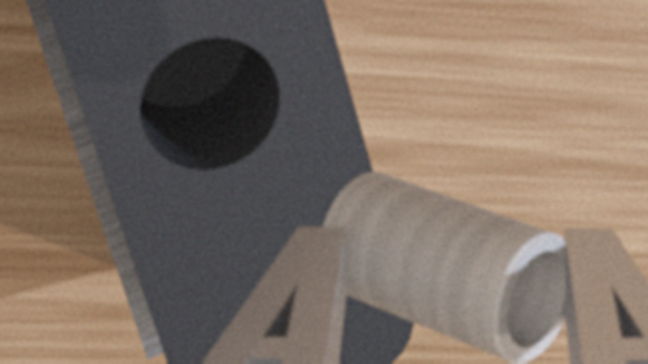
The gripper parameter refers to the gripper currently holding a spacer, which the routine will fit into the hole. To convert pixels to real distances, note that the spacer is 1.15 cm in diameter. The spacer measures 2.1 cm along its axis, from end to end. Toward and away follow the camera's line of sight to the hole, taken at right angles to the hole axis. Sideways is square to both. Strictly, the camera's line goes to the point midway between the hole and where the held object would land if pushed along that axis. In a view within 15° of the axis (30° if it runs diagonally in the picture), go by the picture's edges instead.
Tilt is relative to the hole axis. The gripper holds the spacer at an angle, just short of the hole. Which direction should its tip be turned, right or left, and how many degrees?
Right, 29 degrees

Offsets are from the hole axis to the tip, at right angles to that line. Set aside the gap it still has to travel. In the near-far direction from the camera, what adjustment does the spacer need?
Move it nearer the camera.

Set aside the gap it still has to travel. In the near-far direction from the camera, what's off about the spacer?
It's too far from the camera.

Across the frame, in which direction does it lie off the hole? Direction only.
right

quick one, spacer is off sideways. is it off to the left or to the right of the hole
to the right
